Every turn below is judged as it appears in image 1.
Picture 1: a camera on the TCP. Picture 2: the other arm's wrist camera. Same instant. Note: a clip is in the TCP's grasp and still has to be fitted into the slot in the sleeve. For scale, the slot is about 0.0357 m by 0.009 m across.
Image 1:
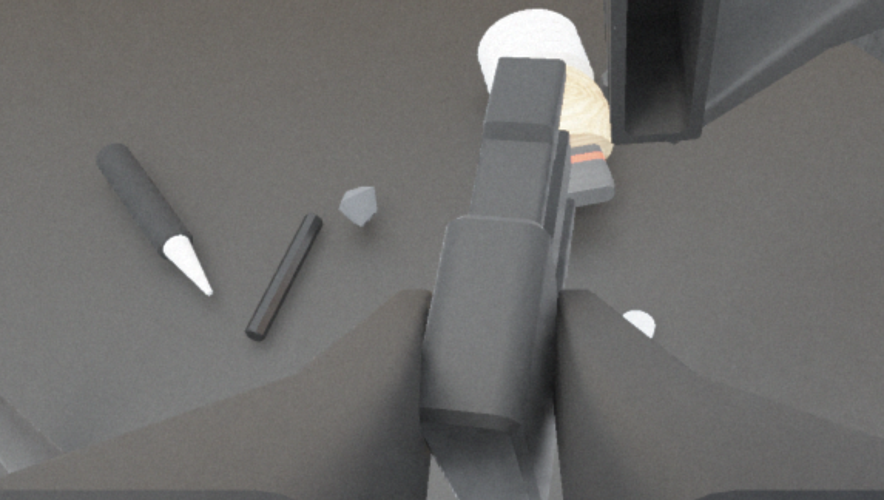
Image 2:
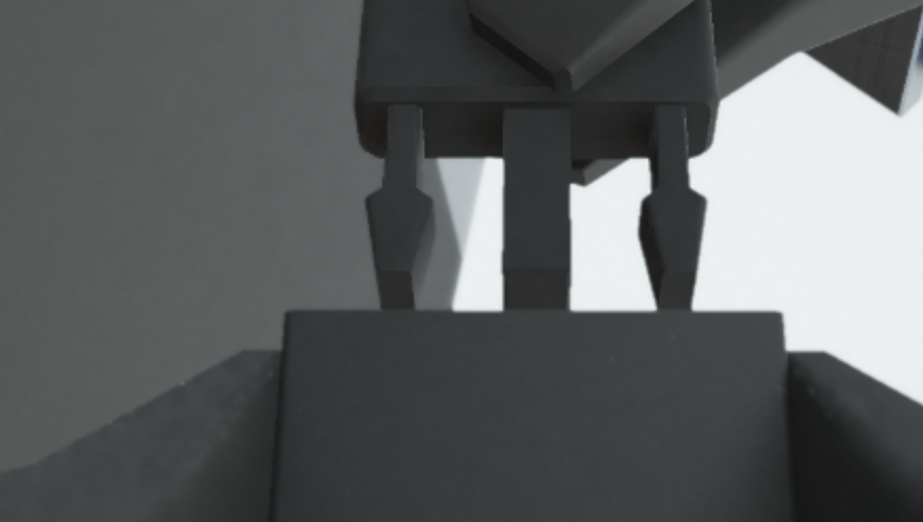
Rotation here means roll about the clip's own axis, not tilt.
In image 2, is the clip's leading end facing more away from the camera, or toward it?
Toward
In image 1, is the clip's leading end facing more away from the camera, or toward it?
Away
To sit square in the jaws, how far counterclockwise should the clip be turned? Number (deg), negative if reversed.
-6.4
